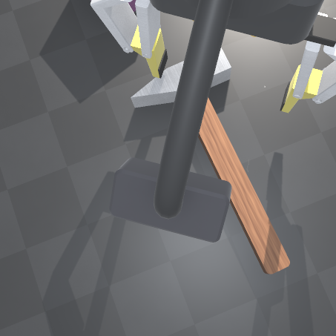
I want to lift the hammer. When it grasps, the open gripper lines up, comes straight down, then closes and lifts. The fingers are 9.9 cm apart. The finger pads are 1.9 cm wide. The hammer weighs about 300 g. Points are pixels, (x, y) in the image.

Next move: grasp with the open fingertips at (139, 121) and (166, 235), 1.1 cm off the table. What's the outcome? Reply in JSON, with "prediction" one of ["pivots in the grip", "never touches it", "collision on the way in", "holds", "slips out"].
{"prediction": "never touches it"}
